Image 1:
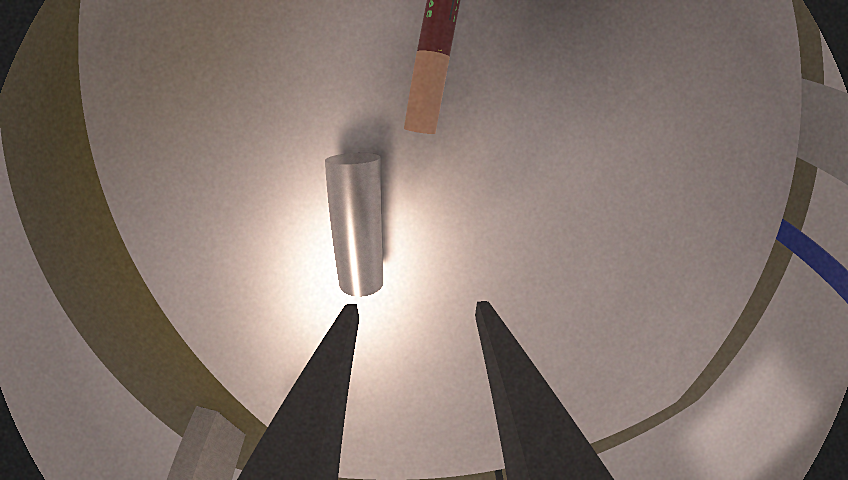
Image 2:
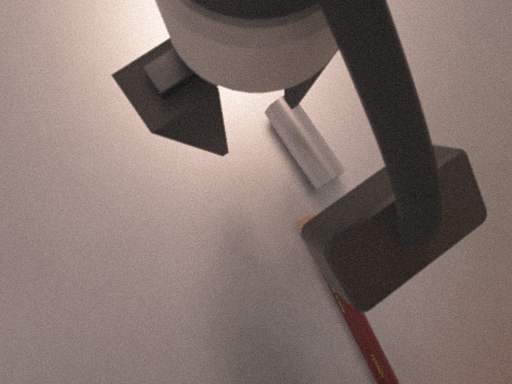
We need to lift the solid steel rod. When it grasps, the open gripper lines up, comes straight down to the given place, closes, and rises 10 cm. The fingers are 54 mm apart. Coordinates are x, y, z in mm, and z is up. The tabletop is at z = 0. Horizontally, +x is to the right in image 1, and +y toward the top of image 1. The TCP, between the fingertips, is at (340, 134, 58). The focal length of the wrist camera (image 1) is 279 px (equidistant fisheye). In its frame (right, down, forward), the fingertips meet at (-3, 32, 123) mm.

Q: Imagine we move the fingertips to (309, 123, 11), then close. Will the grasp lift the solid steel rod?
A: Yes

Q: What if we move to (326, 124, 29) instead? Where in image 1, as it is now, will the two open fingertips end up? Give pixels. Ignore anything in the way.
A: (344, 288) and (440, 287)

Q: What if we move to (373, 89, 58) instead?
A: (428, 367) and (520, 359)

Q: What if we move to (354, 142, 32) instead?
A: (391, 264) and (495, 262)

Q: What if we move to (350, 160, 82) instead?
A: (365, 302) and (523, 297)

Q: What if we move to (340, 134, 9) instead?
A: (371, 254) and (460, 252)

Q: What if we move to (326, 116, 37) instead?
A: (344, 308) and (441, 307)

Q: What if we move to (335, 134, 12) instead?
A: (361, 257) and (452, 255)
